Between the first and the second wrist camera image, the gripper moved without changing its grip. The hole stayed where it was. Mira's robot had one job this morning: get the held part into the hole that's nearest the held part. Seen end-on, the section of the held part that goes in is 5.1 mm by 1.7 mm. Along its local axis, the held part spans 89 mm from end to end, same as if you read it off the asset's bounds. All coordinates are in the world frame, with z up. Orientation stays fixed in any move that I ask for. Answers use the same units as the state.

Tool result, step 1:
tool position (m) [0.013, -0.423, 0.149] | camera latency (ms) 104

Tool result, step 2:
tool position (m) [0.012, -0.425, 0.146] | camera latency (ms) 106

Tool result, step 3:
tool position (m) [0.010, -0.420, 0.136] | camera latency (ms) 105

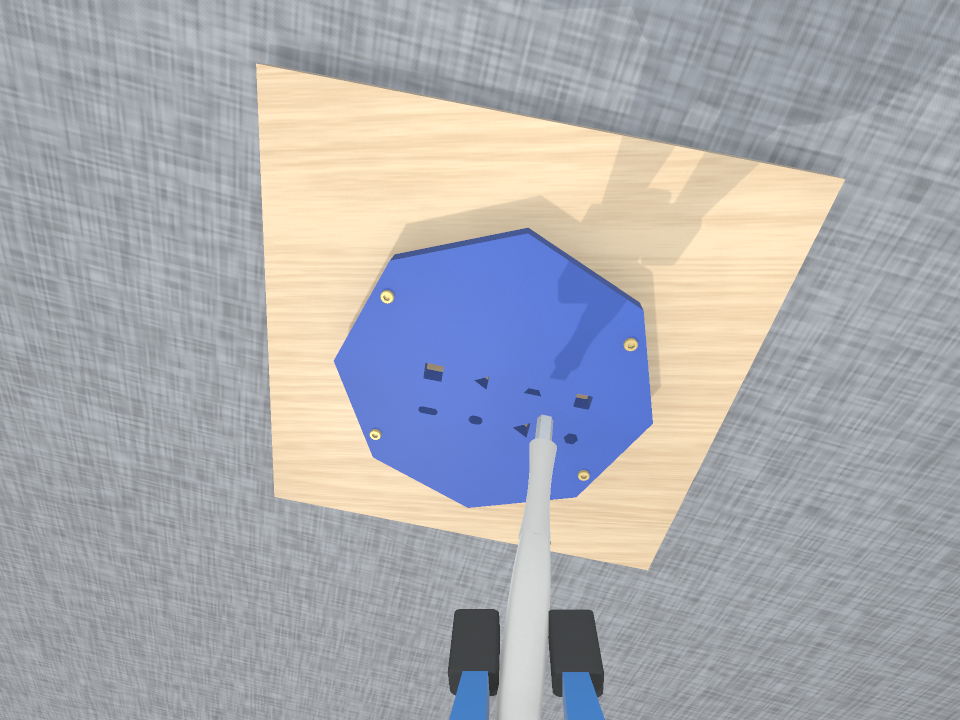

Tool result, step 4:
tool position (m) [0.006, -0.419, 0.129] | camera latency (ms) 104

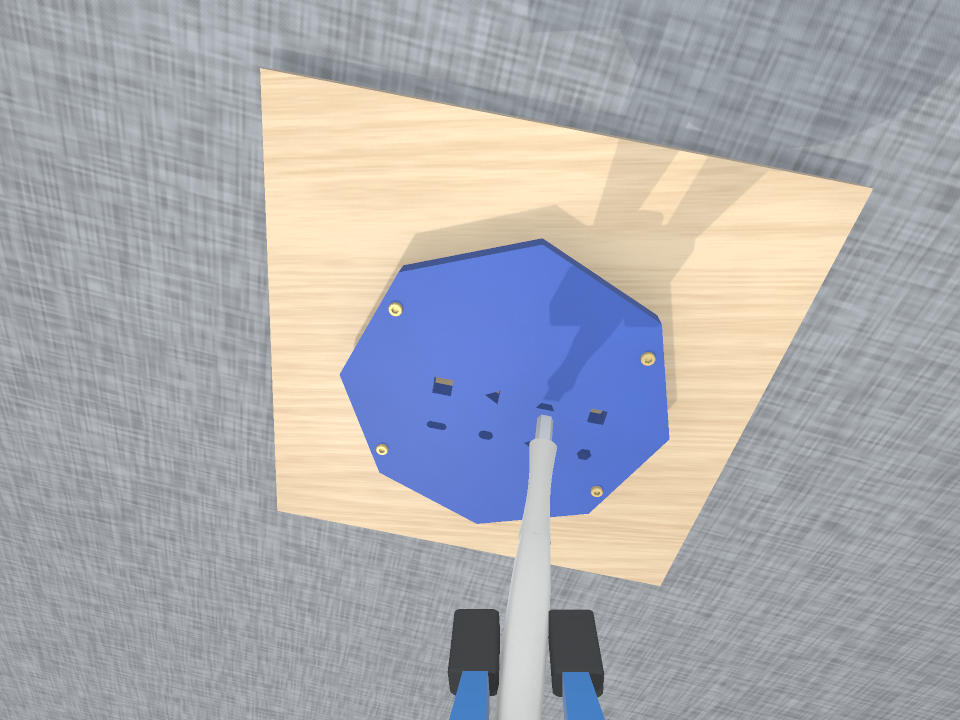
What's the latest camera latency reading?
104 ms

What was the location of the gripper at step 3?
[0.010, -0.420, 0.136]

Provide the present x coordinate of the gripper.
0.006 m

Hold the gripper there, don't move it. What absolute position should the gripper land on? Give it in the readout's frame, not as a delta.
[0.006, -0.419, 0.129]
